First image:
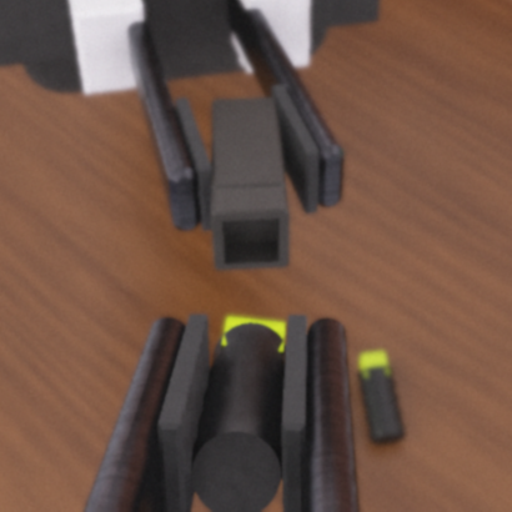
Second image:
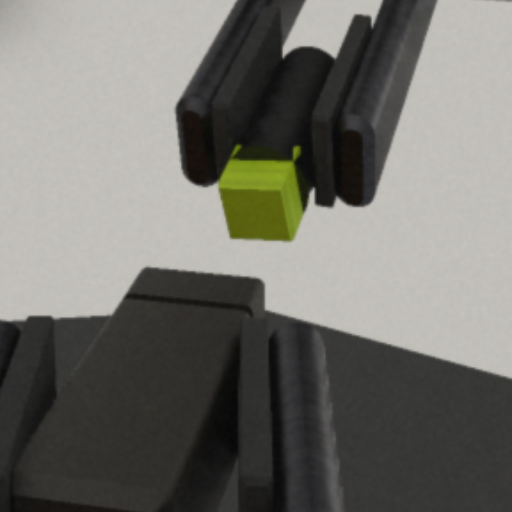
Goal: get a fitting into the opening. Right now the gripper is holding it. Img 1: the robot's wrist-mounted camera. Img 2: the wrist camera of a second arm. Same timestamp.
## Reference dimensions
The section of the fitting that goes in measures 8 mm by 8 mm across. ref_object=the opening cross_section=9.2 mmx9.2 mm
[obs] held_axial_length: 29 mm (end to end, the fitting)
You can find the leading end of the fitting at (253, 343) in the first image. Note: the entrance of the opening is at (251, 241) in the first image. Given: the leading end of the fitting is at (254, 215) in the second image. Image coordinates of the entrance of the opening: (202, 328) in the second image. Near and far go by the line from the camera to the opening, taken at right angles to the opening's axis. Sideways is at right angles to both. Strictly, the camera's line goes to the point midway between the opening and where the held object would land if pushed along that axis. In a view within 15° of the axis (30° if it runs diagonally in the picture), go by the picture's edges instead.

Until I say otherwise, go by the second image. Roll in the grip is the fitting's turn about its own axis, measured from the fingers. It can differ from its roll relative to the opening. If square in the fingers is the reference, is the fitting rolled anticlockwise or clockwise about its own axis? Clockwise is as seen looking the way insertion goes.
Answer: Clockwise
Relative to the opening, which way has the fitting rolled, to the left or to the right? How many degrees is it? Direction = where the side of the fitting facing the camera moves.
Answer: 7° left
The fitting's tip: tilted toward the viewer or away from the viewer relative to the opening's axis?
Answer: Away
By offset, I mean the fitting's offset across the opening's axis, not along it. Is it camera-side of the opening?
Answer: Yes.
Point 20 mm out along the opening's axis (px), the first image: (255, 329)
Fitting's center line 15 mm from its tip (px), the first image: (245, 403)
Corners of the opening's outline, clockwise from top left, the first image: (221, 221), (278, 218), (279, 261), (224, 264)
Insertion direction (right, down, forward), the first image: [-0.07, -0.60, 0.80]
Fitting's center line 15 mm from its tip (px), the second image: (286, 141)
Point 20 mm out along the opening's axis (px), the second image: (242, 248)
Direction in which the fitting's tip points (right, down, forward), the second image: [-0.28, 0.55, -0.78]
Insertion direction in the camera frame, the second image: [-0.20, 0.29, -0.93]
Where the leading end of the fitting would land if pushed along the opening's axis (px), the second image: (206, 309)
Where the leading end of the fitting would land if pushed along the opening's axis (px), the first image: (248, 231)
